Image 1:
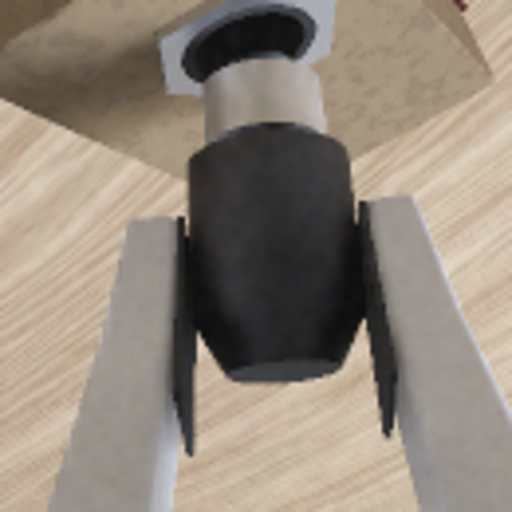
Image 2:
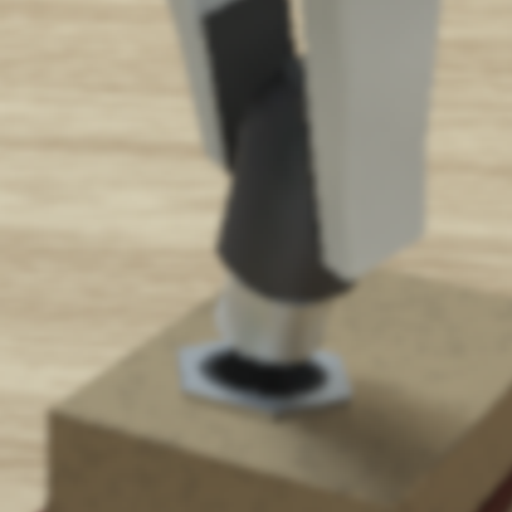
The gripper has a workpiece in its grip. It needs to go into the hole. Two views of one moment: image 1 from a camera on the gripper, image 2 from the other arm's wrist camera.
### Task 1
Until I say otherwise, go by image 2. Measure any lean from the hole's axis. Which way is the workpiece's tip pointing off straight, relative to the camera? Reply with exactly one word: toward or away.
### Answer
away

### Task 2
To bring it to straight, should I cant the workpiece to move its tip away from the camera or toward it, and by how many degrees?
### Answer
Tip toward the camera, 9°

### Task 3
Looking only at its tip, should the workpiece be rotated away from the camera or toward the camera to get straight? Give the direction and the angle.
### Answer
Toward the camera, 9°

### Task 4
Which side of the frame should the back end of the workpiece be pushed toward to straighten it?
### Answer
Left
